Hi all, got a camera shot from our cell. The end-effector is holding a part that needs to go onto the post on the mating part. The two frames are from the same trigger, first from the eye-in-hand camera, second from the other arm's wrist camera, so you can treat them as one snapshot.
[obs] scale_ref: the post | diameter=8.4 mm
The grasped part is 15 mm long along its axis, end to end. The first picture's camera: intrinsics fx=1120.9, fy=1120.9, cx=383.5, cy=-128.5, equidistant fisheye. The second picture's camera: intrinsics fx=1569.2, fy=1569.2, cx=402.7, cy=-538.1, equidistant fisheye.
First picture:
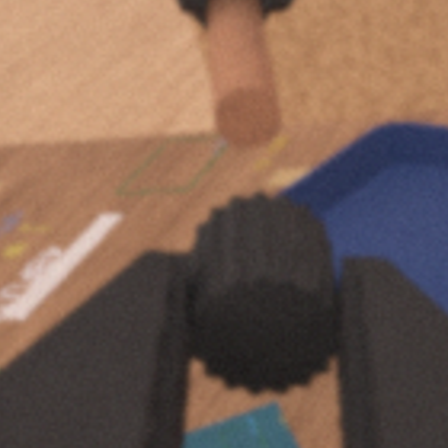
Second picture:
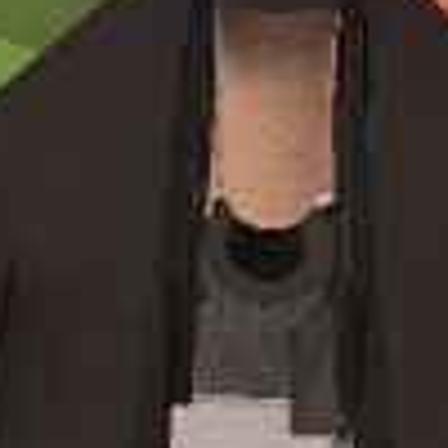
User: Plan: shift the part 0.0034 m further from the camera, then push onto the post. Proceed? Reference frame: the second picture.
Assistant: No. That move goes the wrong way. Swing the part's tail end 2.9 degrees to the right and 3.3 degrees nearer to the camera, pivoting on its leading end. Move the part 0.0034 m nearer to the camera. Then slide it straight on.

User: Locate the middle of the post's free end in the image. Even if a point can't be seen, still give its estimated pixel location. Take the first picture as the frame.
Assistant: [248, 118]

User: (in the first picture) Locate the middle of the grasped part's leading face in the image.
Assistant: [261, 250]

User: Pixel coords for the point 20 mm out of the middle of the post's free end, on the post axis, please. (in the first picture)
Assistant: [259, 196]

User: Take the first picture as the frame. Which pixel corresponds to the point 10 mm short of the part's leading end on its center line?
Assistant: [264, 308]

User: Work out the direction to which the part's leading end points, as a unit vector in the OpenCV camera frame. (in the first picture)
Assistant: [-0.12, -0.26, 0.96]

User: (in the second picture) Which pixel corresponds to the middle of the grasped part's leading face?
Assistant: [266, 243]

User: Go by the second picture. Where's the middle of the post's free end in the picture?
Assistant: [271, 185]

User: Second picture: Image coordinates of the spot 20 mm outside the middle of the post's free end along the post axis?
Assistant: [268, 256]

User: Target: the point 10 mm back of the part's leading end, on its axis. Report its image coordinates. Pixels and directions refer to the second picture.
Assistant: [261, 267]

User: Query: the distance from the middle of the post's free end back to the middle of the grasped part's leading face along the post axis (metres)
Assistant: 0.0255 m

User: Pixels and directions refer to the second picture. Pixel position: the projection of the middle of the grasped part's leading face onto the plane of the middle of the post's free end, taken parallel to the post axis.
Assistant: [269, 151]

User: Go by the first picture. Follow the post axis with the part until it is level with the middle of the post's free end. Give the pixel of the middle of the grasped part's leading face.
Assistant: [246, 143]

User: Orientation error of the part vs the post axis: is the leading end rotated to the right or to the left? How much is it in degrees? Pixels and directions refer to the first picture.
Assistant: Right, 3.3 degrees

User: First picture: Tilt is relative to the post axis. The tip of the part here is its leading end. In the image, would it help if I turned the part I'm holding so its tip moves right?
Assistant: No
